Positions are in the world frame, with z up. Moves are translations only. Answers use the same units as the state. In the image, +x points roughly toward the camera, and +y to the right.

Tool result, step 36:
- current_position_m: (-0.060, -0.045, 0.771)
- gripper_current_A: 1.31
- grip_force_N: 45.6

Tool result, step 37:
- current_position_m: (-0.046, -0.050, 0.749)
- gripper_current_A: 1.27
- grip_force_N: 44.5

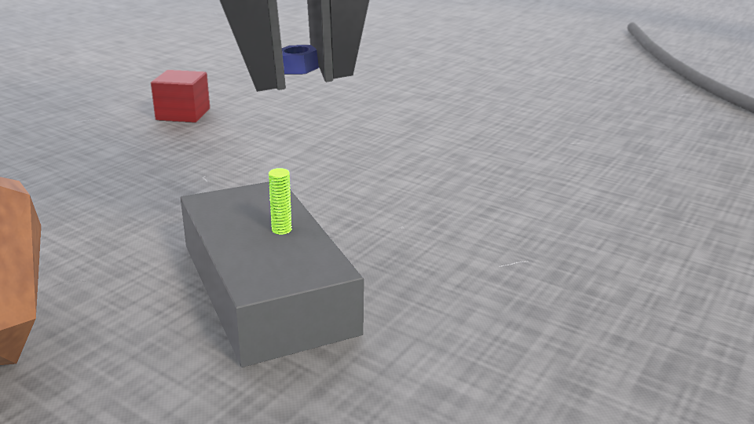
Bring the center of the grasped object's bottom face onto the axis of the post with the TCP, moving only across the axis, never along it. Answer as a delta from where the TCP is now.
(-0.001, -0.006, 0.000)

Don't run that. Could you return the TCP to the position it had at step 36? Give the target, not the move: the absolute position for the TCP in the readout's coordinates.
(-0.060, -0.045, 0.771)

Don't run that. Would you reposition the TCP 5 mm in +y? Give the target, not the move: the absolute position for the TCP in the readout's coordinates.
(-0.046, -0.045, 0.749)
